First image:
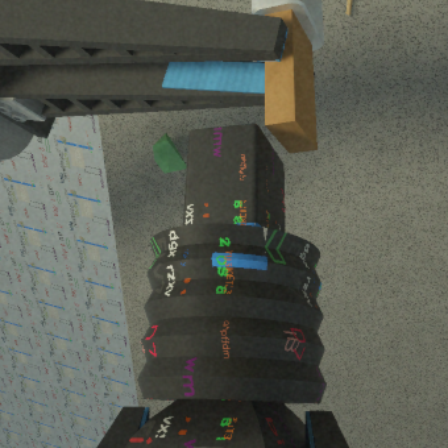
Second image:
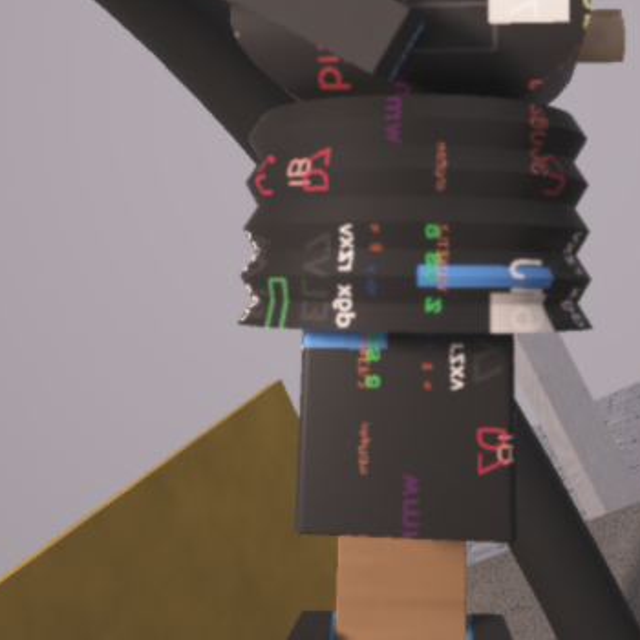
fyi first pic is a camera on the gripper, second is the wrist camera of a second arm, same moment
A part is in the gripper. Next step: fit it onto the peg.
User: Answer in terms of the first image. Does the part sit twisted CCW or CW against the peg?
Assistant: It sits twisted 5° CW.
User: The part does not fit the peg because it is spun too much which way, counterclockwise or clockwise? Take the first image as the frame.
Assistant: clockwise
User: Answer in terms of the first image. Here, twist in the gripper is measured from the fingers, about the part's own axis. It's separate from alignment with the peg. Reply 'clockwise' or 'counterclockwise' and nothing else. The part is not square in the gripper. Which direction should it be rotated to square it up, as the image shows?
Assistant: clockwise
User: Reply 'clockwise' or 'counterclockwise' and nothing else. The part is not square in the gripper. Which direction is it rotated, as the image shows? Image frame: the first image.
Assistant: counterclockwise
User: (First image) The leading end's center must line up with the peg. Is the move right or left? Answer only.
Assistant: Right
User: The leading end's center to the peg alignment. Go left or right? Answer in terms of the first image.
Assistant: Right
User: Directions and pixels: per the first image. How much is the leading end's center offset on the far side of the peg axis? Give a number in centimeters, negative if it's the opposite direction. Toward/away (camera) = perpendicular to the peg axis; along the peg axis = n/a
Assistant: 0.6
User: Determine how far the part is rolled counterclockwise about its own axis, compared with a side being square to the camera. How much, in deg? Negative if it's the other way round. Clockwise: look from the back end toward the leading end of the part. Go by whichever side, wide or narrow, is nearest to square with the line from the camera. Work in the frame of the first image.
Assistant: 17
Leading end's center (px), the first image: (239, 148)
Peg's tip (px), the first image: (292, 138)
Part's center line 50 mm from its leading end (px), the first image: (234, 385)
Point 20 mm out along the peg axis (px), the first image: (294, 224)
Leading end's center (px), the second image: (411, 520)
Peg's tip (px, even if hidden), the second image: (404, 495)
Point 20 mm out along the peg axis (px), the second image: (406, 351)
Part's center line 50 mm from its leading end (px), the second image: (416, 139)
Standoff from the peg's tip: 0.0 cm
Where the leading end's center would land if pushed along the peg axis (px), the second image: (411, 521)
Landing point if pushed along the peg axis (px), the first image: (239, 147)
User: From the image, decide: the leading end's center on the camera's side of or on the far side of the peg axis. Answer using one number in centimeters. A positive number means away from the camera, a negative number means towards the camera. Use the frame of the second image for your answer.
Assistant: -1.4
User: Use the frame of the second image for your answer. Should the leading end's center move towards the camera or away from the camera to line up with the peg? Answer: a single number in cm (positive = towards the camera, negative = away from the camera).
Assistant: -1.4
